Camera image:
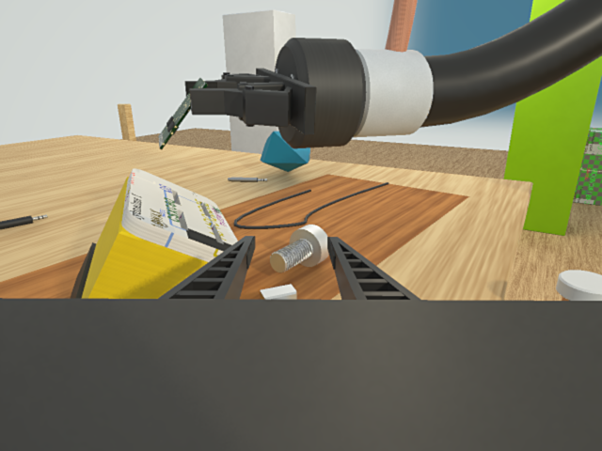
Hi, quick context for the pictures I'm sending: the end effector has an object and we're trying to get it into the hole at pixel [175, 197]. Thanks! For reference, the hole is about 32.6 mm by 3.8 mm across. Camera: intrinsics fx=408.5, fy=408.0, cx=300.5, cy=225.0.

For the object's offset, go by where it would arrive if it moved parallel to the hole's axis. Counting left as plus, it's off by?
21 mm
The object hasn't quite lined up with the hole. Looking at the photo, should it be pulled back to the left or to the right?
It should be pulled back to the right.
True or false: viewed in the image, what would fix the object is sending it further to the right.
True
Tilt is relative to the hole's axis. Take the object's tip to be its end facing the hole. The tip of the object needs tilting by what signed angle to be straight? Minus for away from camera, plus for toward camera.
+4°
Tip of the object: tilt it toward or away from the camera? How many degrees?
Toward, 4°
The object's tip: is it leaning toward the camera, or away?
away
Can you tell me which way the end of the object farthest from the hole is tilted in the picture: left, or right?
Right
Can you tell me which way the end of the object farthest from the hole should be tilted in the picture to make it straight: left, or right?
Left
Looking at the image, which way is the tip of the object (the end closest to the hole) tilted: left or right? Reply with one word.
left
